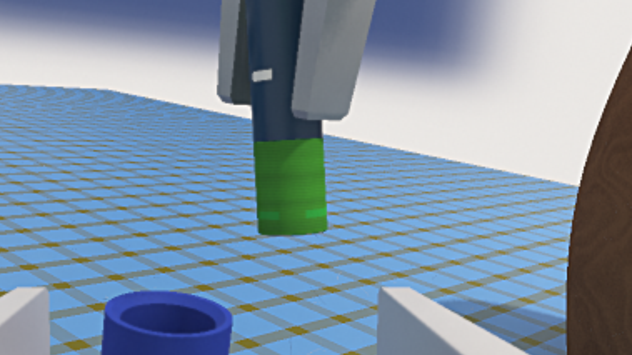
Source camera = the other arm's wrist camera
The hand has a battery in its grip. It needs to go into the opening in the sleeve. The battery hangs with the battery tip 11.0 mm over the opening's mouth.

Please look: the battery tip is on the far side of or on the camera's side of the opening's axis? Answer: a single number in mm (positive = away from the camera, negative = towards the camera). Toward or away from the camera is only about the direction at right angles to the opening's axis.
26
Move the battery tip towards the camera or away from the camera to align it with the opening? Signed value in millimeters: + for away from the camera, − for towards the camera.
-26
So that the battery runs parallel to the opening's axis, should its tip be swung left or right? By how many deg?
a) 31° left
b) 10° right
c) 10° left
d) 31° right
c
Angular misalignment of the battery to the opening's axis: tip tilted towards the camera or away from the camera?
Towards
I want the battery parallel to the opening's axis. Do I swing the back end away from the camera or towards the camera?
Towards
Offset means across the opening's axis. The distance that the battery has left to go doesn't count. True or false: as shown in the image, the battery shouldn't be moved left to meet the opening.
False
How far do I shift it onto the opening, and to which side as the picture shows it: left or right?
22 mm to the left
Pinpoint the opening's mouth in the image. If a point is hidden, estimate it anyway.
[169, 312]
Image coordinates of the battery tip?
[292, 232]
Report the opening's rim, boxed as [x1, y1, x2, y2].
[121, 295, 217, 330]
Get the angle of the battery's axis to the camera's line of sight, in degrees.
84°
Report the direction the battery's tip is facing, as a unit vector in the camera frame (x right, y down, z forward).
[0.06, 1.00, 0.07]
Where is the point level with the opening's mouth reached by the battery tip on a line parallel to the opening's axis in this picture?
[285, 283]
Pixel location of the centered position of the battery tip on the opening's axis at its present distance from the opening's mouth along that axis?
[175, 252]
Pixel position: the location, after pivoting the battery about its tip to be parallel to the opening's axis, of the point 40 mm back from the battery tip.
[319, 34]
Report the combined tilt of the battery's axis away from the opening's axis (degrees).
13°
